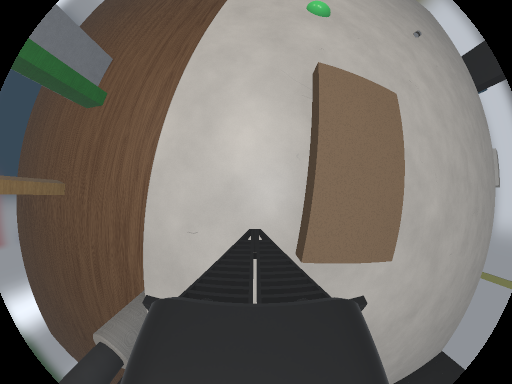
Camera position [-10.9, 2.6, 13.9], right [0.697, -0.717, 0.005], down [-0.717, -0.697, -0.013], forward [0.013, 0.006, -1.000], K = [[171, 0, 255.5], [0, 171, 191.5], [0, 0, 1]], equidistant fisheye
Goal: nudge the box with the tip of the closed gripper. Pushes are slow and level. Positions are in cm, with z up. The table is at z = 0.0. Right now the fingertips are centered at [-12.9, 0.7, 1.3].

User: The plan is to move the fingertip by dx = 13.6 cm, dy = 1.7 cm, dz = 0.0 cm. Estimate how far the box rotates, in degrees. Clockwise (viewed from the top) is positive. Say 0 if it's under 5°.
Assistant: 17
